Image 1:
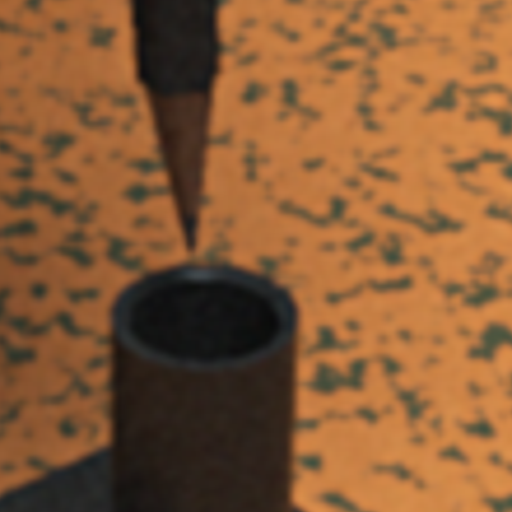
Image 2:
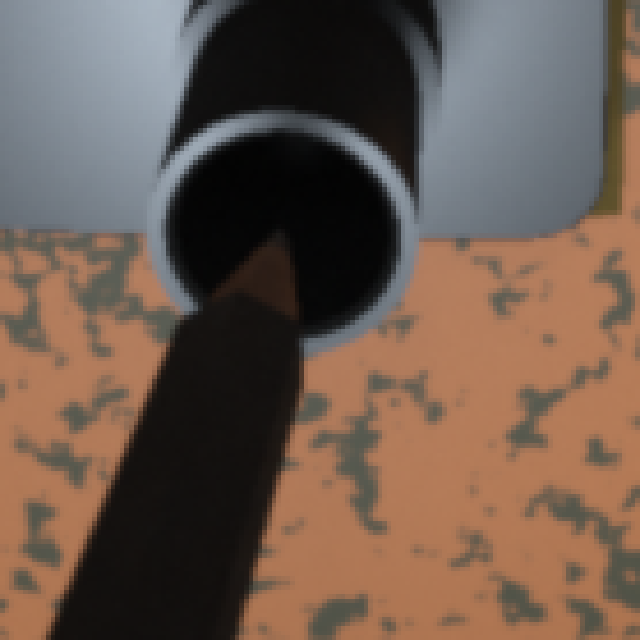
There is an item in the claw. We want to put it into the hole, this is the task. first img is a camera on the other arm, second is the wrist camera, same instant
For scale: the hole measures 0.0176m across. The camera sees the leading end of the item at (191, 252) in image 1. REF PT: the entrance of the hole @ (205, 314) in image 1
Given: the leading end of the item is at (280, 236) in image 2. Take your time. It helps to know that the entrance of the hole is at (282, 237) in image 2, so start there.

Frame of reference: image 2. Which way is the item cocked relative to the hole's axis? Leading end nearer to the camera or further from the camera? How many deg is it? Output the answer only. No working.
Further, 2°

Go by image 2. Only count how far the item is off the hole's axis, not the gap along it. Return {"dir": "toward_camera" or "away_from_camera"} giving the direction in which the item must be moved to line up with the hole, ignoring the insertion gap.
{"dir": "away_from_camera"}

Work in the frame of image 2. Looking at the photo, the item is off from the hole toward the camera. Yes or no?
Yes

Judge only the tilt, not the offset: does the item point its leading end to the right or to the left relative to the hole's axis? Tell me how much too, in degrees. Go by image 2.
Right, 3°

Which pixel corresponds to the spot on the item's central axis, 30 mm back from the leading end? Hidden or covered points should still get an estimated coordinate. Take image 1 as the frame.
(175, 23)

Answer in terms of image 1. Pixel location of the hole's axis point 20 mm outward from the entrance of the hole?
(207, 166)

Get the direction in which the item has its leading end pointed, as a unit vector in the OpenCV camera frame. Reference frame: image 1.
[0.04, 0.88, 0.48]

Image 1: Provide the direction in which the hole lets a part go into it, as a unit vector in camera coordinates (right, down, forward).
[-0.03, 0.88, 0.48]

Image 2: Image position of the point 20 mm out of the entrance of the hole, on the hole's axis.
(266, 342)

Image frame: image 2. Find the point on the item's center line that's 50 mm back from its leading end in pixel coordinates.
(181, 529)

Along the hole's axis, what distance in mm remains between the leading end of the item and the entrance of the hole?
6.9 mm

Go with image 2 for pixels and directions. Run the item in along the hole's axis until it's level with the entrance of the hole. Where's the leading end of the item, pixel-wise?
(285, 203)

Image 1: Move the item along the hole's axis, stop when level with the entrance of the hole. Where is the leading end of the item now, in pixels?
(191, 301)
